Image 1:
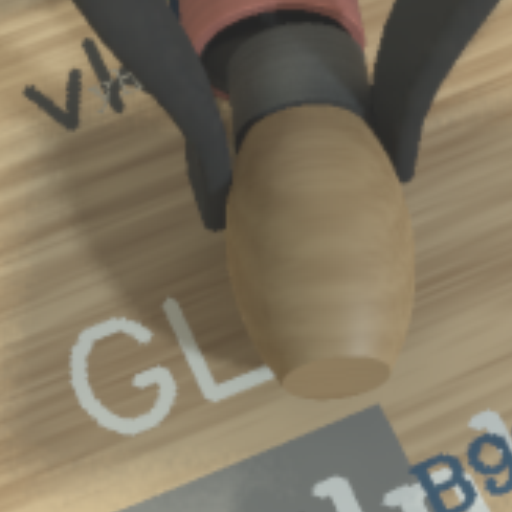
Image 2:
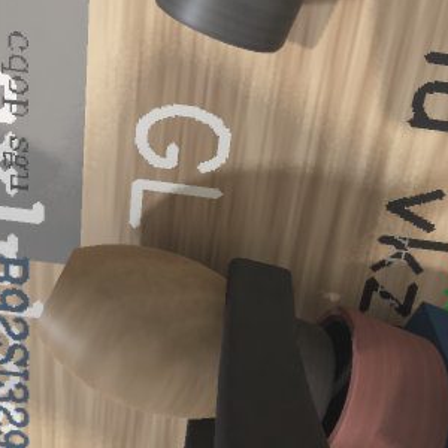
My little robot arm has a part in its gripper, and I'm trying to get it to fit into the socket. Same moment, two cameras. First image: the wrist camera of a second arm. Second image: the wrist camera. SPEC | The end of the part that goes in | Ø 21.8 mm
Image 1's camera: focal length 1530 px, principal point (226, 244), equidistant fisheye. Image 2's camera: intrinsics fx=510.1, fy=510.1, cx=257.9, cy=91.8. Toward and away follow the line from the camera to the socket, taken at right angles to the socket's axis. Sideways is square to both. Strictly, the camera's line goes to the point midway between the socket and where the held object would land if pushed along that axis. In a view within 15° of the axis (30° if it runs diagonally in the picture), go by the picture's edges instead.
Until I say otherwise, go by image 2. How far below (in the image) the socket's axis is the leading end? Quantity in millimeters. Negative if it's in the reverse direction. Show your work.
Leading end at (308, 384), socket at (321, 377)
Gap along the axis ≈ 1.4 mm
Pushed straight in, it lands at (315, 386)
Its miss has a component of 11.2 px down in the image
Scale that way ≈ 5.58 px/mm
Offset = 11.2 / 5.58 = 2.0 mm
So: 2.0
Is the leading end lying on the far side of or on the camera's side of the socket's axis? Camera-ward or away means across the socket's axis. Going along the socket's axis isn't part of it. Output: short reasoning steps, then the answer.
Image 2: leading end at (308, 384), socket at (321, 377)
Image 1: leading end at (295, 62), socket at (276, 56)
Let g be the gap along the axis, d the offset away from image 2's camera, and s the offset downward in image 2
s ≈ 2.0 mm
In image 2 it looks 2.1 mm out along the axis: 0.91 g + 0.41 d = 2.1
In image 1 it looks 2.8 mm across the axis (right is positive): 0.61 d + 0.79 s = 2.8
Solving: g = 1.4 mm, d = 2.0 mm
So: far side
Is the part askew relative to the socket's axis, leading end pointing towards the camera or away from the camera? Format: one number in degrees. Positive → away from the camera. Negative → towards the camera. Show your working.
If it were straight, the part would be seen about 67° from end-on
It's seen about 65° from end-on
Its rear end leans 67 - 65 = 2° towards the camera, so its leading end points away from the camera
So: 2
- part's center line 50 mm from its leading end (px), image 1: (334, 355)
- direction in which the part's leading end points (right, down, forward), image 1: [-0.09, -0.88, 0.47]
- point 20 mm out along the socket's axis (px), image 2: (230, 343)
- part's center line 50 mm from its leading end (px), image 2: (73, 294)
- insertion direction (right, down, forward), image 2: [0.90, 0.40, 0.14]
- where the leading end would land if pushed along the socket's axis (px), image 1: (294, 54)
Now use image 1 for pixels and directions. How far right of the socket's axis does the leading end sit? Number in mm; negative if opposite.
2.8
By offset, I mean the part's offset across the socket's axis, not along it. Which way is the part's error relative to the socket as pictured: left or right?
Right
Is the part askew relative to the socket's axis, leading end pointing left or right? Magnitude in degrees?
right, 1°
